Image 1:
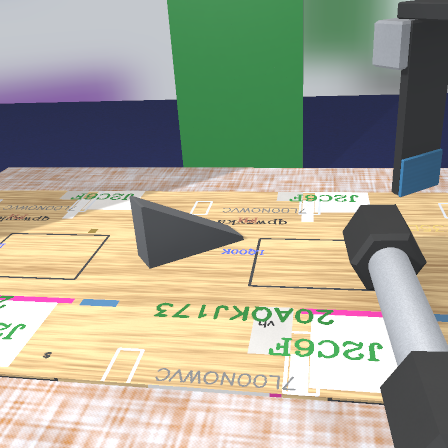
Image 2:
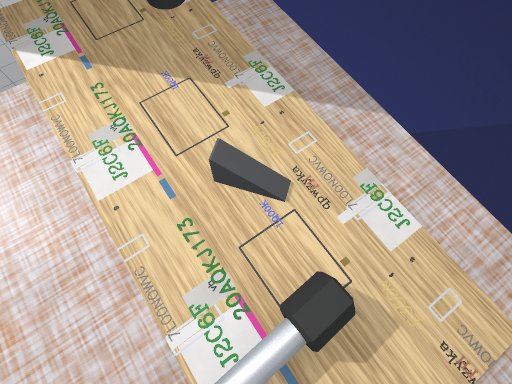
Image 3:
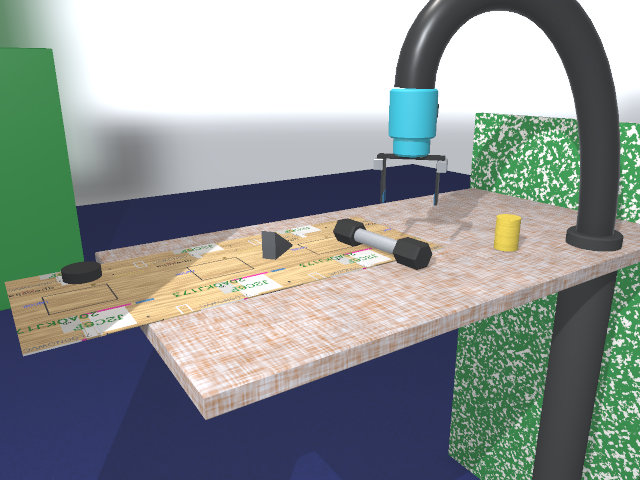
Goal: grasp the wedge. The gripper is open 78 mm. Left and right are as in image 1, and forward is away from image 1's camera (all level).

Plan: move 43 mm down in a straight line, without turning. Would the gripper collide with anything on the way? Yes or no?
No
